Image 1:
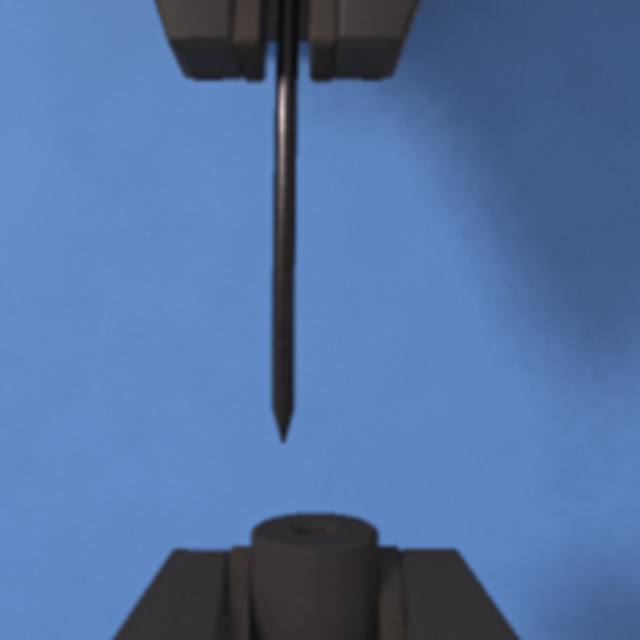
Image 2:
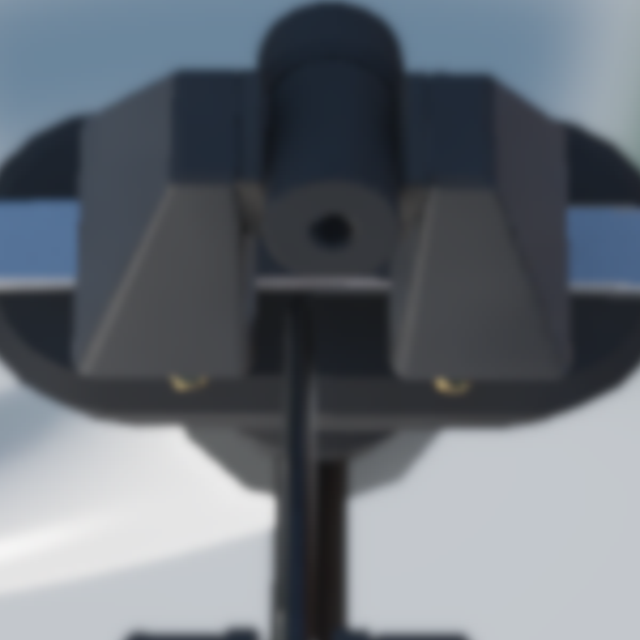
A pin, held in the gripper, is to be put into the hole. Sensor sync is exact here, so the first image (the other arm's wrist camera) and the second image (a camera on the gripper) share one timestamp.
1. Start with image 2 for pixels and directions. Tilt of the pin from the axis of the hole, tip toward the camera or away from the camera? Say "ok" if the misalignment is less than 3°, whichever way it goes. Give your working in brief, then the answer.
If it were straight, the pin would be seen about 44° from end-on
It's seen about 40° from end-on
Its back end leans 44 - 40 = 4° toward the camera, so its tip points away from the camera
Answer: Away
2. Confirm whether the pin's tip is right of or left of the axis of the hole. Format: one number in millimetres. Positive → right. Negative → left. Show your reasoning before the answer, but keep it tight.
Tip at [298, 292], hole at [332, 232]
Gap along the axis ≈ 8.1 mm
Pushed straight in, it lands at [299, 228]
Its miss has a component of 33.2 px left
Scale that way ≈ 11.45 px/mm
Offset = 33.2 / 11.45 = 2.9 mm
Answer: -2.9
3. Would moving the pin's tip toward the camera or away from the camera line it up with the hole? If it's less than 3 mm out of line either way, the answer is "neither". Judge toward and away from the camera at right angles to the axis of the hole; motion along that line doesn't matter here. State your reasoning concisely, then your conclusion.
Image 2: tip at [298, 292], hole at [332, 232]
Image 1: tip at [283, 443], hole at [314, 528]
Let g be the gap along the axis, d the offset away from image 2's camera, and s the offset to the right in image 2
s ≈ -2.9 mm
In image 2 it looks 4.9 mm out along the axis: 0.66 g + 0.75 d + 0.01 s = 4.9
In image 1 it looks 7.9 mm out along the axis: 0.96 g - 0.28 d = 7.9
Solving: g = 8.1 mm, d = -0.5 mm
Answer: neither
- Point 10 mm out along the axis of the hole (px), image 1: [314, 424]
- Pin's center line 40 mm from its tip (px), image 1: [288, 33]
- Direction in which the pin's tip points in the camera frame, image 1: [-0.01, 1.00, 0.07]
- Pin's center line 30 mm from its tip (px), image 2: [297, 581]
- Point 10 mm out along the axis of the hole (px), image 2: [334, 312]
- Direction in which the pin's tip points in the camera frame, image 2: [-0.02, -0.69, 0.72]
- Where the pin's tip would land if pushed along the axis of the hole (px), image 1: [284, 526]
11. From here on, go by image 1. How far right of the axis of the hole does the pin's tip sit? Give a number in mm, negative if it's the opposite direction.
-2.9
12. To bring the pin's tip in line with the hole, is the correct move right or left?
Right
